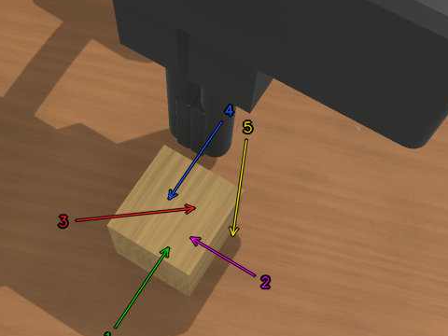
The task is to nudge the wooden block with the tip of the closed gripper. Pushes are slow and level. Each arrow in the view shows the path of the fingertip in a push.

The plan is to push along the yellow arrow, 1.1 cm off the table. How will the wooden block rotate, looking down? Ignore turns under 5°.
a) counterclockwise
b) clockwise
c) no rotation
b

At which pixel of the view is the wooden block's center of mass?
(177, 223)

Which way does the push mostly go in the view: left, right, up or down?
down

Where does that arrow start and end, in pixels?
From (246, 139) to (232, 235)
